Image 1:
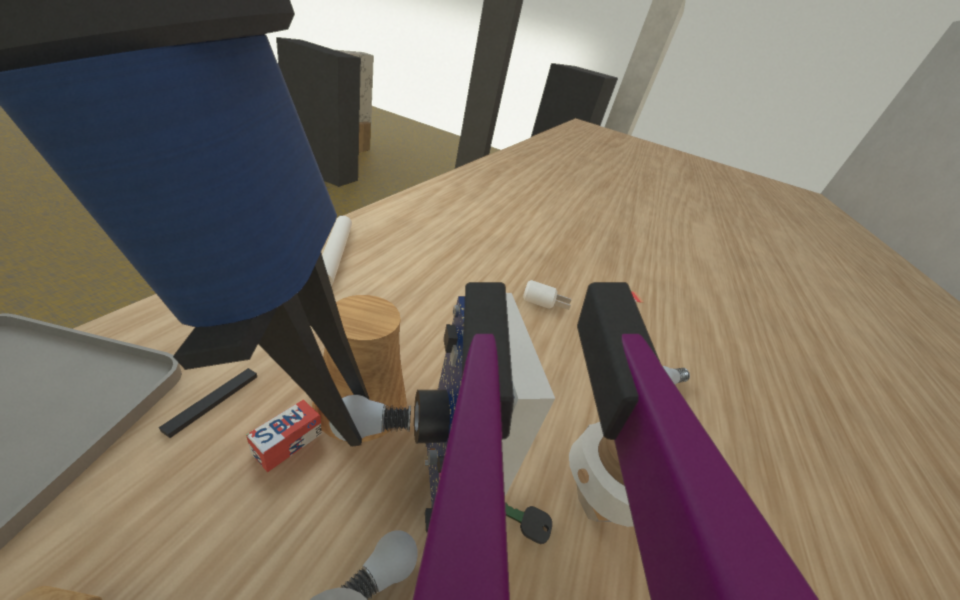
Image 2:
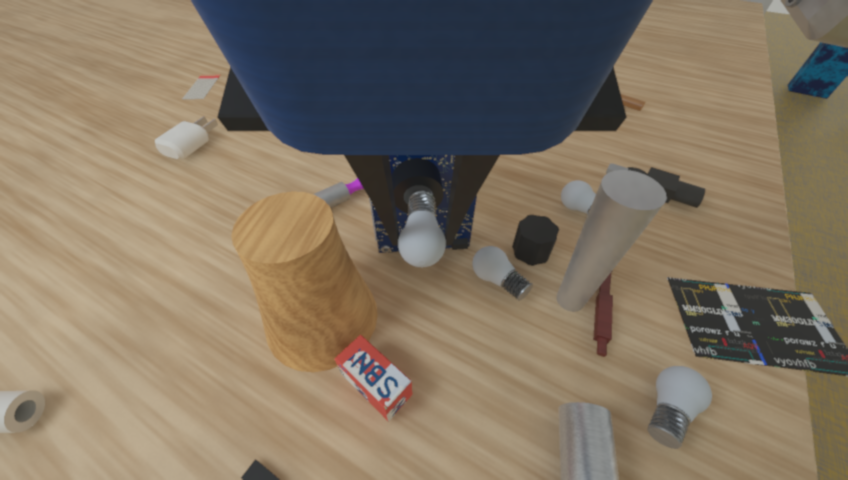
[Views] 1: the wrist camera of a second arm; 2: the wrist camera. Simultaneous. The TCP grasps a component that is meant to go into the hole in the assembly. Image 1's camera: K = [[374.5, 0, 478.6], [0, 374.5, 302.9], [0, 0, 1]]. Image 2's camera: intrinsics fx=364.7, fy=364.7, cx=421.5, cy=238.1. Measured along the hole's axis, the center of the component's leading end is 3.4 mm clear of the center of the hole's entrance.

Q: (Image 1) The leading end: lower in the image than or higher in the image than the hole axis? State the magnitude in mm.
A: 1.1 mm lower

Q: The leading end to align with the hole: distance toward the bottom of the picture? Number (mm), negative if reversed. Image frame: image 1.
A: -1.1

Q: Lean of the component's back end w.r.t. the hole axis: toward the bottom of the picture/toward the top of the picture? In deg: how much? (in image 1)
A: 2 degrees up

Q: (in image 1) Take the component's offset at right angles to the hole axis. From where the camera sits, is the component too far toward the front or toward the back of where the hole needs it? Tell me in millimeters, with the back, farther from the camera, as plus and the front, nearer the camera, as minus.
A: -1.4 mm

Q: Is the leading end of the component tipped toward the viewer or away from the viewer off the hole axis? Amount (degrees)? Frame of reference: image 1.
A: 6 degrees toward
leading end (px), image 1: (410, 418)
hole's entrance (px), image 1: (416, 416)
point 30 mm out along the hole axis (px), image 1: (356, 417)
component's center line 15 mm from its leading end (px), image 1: (380, 418)
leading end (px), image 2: (421, 199)
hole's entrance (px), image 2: (418, 196)
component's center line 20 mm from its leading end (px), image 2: (421, 229)
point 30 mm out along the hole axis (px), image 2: (423, 238)
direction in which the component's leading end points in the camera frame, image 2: [0.00, -0.79, 0.61]
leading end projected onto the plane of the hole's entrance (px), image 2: (421, 195)
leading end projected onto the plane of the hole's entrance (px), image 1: (417, 418)

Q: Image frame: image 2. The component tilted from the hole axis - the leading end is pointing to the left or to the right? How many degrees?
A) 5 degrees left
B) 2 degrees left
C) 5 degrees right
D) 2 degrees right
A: C
